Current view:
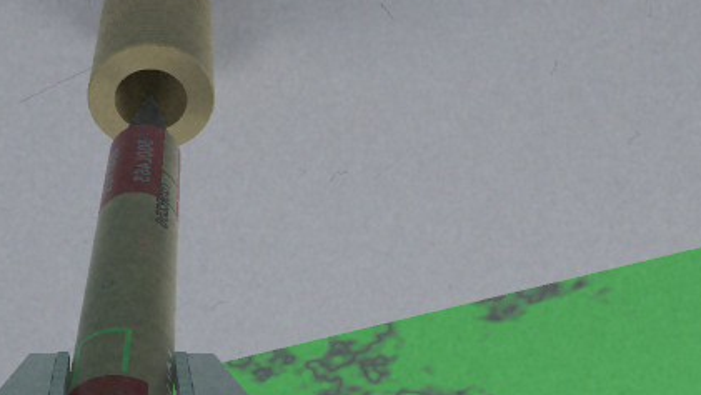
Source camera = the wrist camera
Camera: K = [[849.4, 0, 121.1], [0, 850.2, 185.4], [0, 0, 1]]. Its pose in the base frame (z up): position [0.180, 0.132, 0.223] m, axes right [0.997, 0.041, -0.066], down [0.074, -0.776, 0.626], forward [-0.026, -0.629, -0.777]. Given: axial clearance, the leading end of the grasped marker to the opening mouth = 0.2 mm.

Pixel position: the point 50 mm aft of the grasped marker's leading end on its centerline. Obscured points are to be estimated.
[138, 217]

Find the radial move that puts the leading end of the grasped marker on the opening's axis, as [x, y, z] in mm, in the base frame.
[0.0, -0.8, 0.0]

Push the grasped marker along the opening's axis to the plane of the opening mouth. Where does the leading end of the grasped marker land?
[150, 97]

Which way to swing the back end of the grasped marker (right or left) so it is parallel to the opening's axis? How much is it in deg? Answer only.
Right, 0.7°

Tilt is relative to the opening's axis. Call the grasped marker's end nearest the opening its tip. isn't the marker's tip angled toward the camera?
no

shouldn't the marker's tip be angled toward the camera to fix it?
yes

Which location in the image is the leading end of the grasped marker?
[150, 98]

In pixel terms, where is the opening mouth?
[150, 100]

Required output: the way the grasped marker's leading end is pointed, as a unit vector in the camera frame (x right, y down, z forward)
[0.07, -0.52, 0.85]

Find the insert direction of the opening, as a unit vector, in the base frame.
[0.00, 0.00, -1.00]
